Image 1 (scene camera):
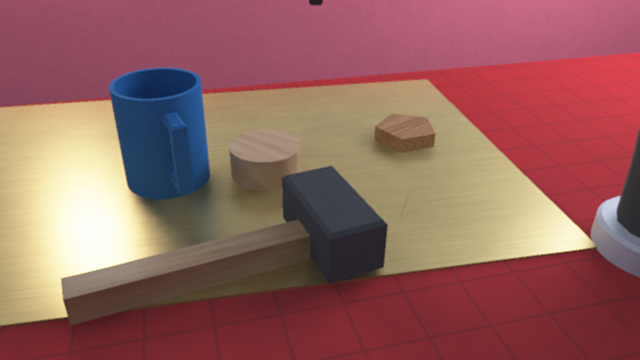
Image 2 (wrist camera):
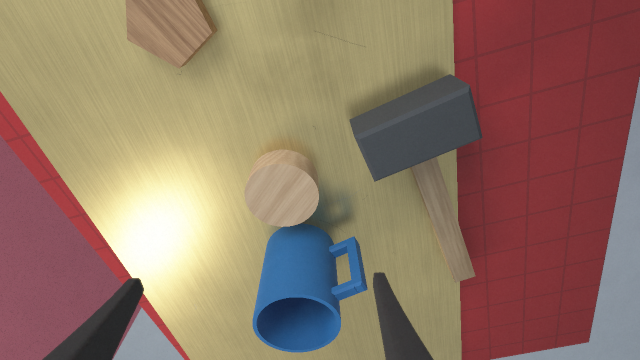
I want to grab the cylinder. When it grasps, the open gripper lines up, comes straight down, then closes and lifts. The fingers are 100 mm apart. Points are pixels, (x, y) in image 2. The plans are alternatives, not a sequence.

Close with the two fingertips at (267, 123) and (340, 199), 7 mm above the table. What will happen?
It slips out as the fingers close.

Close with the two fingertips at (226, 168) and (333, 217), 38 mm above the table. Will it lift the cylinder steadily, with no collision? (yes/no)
no

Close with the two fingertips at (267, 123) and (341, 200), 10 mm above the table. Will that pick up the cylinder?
No.

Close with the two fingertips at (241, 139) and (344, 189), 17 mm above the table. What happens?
It slips out as the fingers close.

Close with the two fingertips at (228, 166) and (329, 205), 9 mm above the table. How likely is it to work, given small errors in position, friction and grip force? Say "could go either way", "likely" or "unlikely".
likely

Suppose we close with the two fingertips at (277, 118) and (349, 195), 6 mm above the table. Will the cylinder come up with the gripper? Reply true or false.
false

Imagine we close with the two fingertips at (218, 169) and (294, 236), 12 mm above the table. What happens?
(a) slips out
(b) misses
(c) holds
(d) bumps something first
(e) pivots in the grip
d
